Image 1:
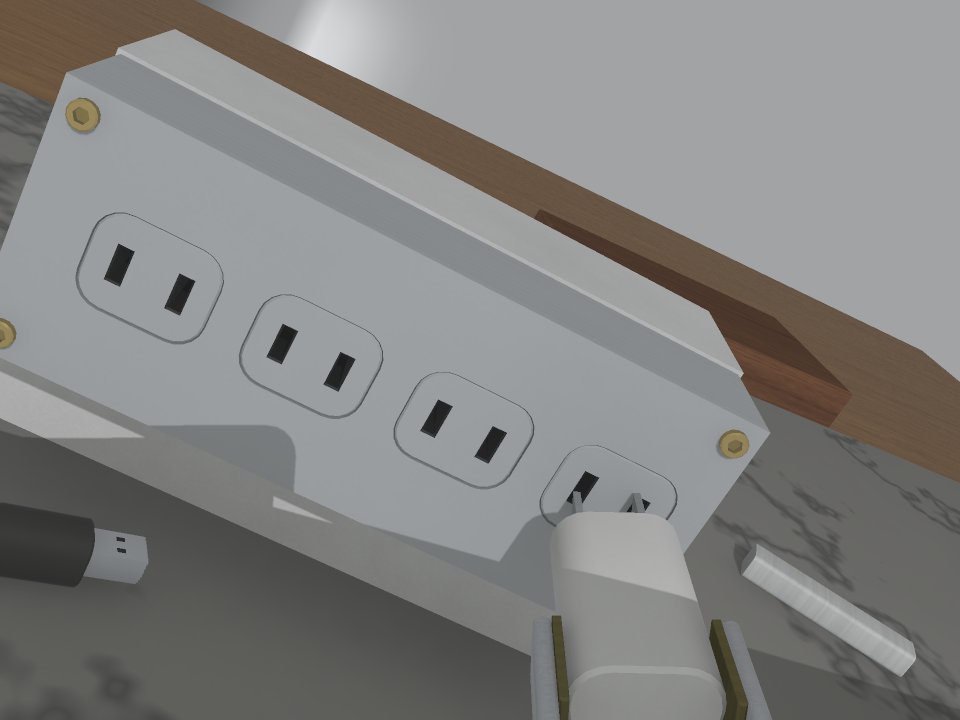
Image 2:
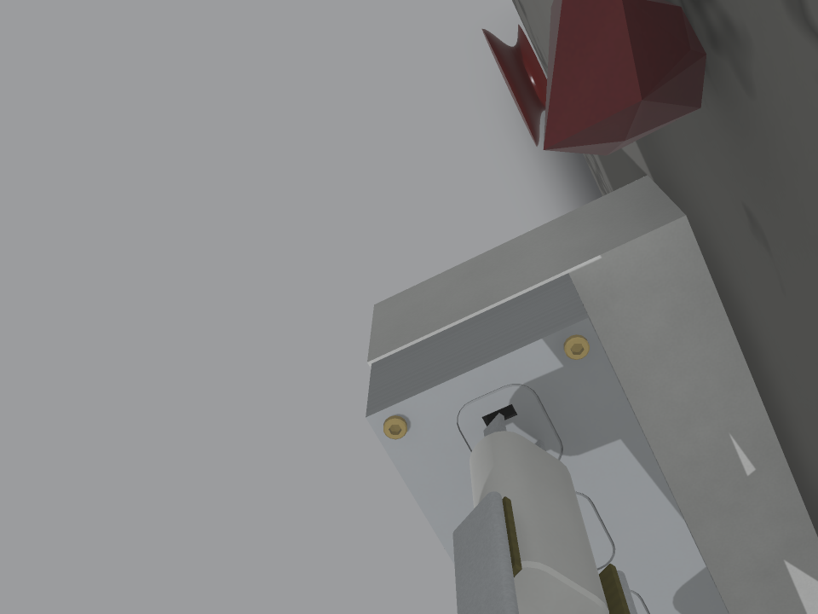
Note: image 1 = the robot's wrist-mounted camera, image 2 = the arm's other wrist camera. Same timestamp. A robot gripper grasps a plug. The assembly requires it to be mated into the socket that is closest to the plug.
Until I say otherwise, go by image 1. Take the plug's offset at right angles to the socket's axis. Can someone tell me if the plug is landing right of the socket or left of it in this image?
It's landing left of it.
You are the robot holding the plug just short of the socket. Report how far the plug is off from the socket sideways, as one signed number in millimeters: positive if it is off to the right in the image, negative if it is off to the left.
-1 mm
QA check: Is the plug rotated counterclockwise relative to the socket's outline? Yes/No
Yes
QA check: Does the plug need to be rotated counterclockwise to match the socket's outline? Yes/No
No
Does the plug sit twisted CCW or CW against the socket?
It sits twisted 27° CCW.
